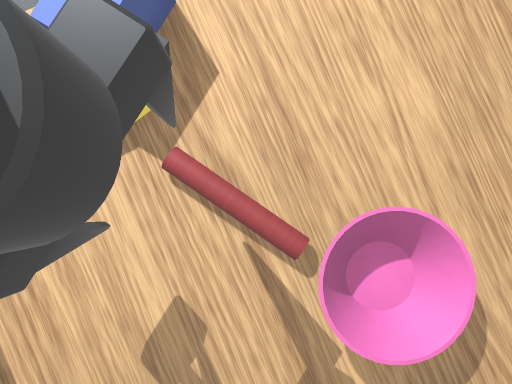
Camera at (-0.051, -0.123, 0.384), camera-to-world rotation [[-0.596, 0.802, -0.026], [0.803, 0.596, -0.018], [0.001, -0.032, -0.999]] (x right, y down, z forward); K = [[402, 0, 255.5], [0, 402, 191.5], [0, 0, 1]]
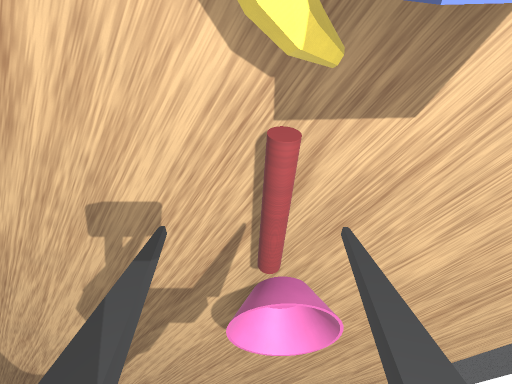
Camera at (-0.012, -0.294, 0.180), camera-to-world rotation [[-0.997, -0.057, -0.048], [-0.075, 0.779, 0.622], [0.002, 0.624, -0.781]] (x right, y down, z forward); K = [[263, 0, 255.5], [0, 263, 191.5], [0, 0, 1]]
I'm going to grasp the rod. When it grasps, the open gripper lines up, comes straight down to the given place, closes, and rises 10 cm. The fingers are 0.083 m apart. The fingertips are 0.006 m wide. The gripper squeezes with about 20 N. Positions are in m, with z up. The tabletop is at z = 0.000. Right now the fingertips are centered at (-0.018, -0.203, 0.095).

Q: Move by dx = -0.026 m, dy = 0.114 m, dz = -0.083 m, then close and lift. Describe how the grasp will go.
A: It's held firmly, and lifts cleanly.

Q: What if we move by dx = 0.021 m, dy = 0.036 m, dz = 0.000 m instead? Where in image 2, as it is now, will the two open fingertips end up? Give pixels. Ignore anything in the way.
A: (137, 272) and (287, 273)

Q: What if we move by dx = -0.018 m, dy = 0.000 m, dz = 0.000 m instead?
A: (204, 231) and (379, 232)

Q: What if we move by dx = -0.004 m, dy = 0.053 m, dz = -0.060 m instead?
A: (201, 220) and (308, 220)

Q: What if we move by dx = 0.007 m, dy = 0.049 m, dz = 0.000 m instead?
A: (165, 287) and (306, 287)
